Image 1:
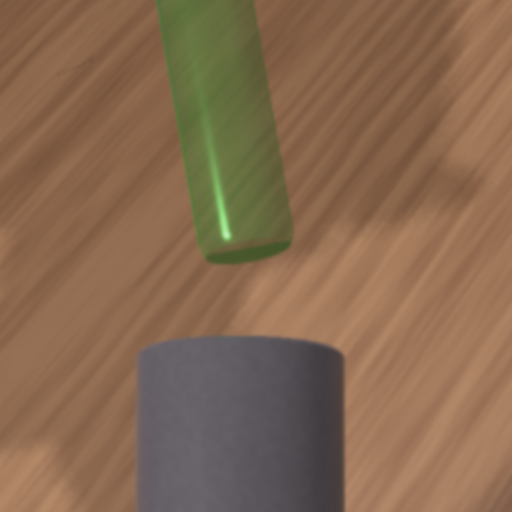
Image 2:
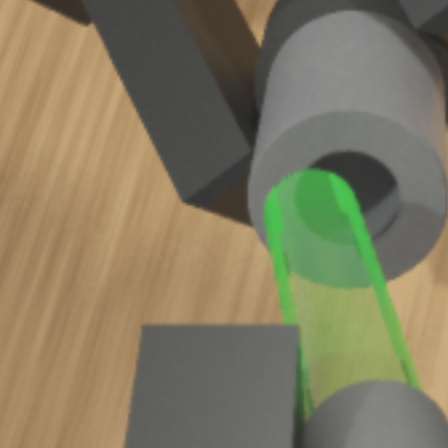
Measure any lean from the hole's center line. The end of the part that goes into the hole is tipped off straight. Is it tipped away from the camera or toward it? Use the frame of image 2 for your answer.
away

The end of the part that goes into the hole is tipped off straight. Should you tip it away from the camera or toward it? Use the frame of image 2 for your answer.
toward

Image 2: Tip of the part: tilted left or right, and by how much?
Left by 7°

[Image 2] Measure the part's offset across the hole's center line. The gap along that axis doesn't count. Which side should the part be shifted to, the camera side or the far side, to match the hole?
The far side, 2.5 mm.

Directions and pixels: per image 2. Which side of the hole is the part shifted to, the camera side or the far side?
The camera side, 2.5 mm.

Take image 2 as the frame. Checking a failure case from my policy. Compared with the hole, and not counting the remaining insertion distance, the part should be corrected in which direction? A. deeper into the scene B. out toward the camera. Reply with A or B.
A

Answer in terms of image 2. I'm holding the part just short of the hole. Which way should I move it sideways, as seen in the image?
Right.

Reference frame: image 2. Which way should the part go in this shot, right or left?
It should go right.

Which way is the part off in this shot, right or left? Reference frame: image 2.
It's off to the left.
